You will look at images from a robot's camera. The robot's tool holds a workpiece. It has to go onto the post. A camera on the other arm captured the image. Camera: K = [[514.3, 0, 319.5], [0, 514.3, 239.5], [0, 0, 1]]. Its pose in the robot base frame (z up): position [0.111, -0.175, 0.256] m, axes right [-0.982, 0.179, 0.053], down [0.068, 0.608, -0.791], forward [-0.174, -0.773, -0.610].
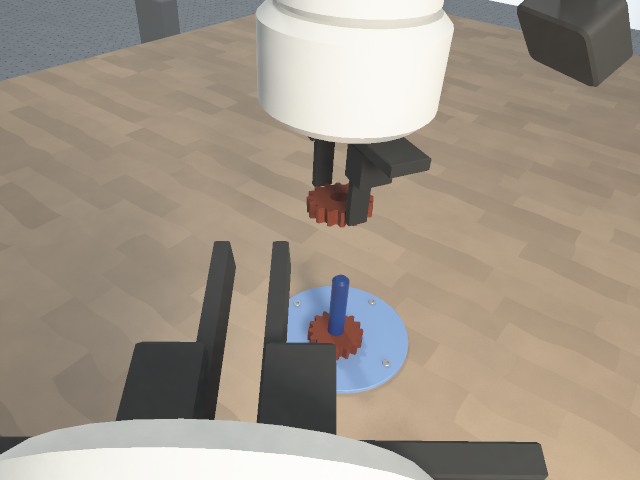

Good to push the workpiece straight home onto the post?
Not yet. Tilt the workpiece's upper end 3° right and 5° to the near side, pivoting on its bottom. Move the workpiece 4.5 mm right and 3.0 mm to the near side. Then slide it straight on.
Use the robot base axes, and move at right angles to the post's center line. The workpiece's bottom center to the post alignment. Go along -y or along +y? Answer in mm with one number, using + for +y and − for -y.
4.1
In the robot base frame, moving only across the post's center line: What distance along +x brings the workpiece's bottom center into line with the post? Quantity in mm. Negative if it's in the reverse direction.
-3.5
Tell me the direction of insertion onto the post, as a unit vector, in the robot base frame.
[0.00, 0.00, -1.00]
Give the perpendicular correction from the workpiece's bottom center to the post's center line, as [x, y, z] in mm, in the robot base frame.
[-3.5, 4.1, 0.0]
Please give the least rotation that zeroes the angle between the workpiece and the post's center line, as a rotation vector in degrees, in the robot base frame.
[-6, -2, 0]
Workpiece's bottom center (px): (339, 210)
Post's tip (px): (341, 278)
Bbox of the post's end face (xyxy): [335, 274, 346, 281]
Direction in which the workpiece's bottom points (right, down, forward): [-0.01, 0.85, 0.53]
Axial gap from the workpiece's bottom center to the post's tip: 44.9 mm
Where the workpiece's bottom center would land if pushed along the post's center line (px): (333, 273)
